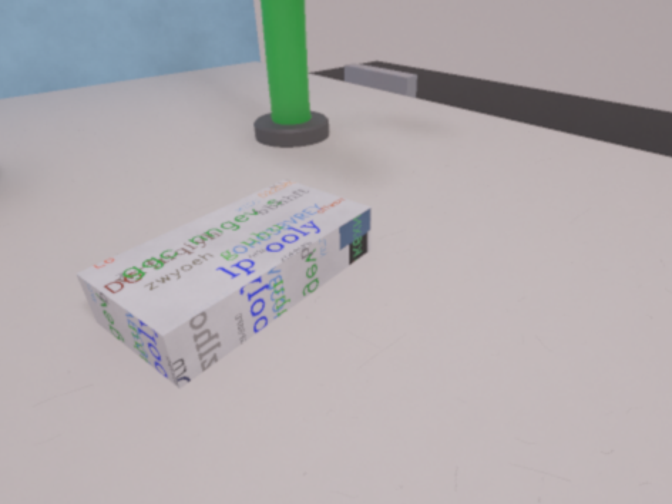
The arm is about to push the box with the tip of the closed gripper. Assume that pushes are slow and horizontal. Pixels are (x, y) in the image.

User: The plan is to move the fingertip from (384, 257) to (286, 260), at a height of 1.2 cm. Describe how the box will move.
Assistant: It slides, and turns counterclockwise by about 15° (seen from above).
